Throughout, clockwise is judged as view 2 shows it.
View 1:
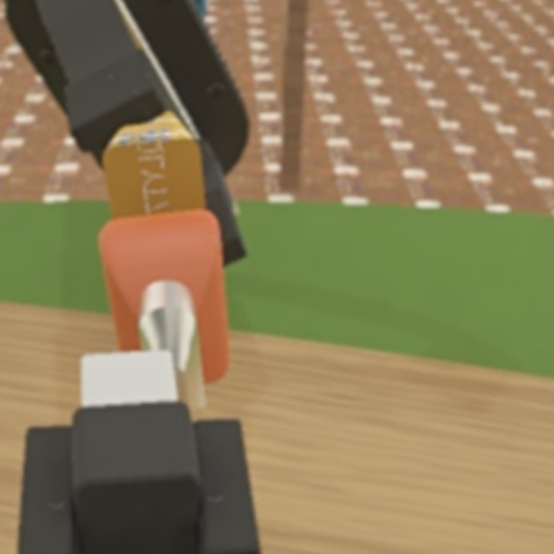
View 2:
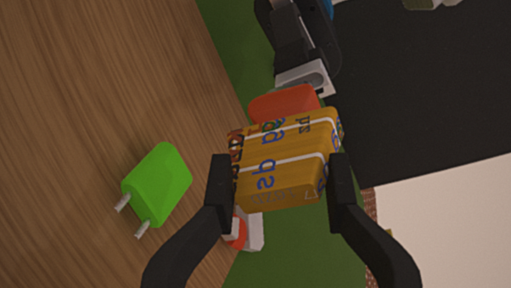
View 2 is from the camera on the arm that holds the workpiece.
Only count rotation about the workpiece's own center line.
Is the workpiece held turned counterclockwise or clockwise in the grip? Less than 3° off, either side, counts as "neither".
Counterclockwise
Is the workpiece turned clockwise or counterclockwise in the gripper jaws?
Counterclockwise
